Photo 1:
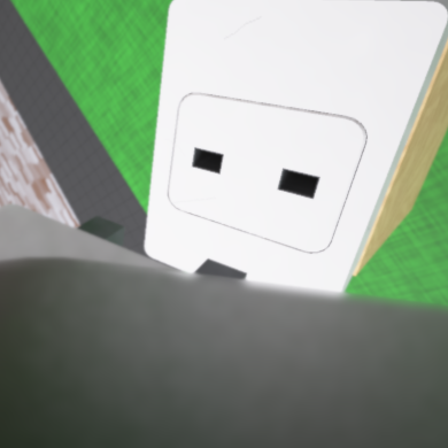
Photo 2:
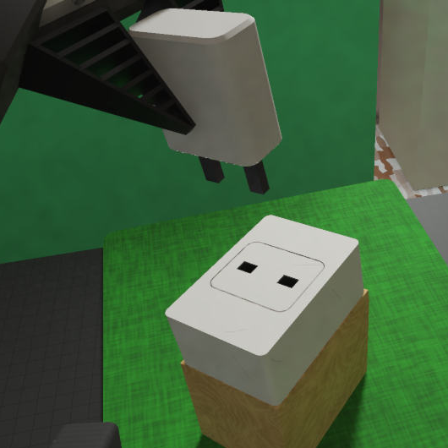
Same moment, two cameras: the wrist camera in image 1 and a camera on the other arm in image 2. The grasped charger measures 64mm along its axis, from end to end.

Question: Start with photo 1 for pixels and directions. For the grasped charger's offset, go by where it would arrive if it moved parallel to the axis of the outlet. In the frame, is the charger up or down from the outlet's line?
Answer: It's up from the line in the frame.
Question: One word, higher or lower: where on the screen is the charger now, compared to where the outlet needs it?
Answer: higher
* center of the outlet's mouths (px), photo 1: (249, 171)
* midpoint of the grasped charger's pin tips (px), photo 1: (163, 249)
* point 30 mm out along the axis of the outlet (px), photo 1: (194, 218)
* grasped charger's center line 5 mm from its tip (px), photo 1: (149, 261)
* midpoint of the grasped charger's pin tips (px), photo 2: (237, 185)
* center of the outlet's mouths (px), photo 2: (267, 274)
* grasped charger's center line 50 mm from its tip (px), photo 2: (200, 63)
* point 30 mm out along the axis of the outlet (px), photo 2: (253, 218)
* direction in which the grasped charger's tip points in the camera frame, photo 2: [0.15, 0.76, 0.63]
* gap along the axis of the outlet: 46.8 mm
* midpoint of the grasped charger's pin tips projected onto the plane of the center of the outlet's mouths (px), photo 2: (260, 275)
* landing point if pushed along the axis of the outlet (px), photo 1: (261, 166)
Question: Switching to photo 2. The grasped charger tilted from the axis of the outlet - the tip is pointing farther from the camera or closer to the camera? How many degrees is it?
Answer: farther, 1 degree
